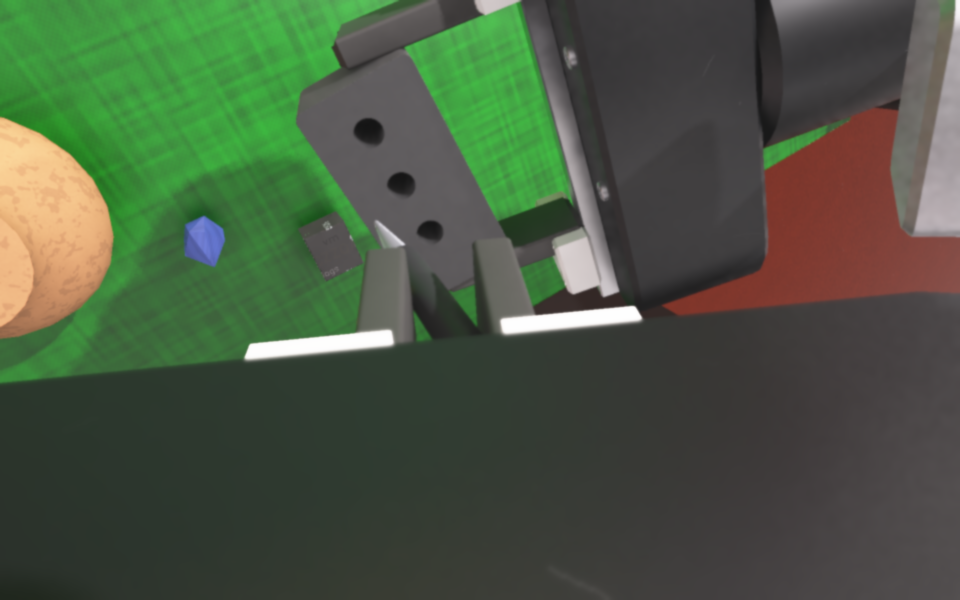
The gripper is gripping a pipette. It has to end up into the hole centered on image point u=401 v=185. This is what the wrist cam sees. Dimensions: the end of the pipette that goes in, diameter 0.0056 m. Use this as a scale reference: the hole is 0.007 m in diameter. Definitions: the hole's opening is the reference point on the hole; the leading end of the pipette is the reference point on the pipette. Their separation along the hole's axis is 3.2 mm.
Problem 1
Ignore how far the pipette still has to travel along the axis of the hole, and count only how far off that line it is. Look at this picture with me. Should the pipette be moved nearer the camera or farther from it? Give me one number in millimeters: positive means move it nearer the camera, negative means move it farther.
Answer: +7 mm
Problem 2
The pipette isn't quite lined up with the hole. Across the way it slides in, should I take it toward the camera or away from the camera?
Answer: toward
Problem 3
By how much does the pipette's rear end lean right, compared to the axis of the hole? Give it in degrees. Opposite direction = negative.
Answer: 10.6
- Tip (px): (376, 222)
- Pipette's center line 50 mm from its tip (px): (448, 325)
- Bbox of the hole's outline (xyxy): [386, 172, 415, 199]
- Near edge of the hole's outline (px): (398, 172)
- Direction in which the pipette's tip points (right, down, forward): [-0.39, -0.46, 0.79]
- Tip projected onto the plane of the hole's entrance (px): (375, 217)
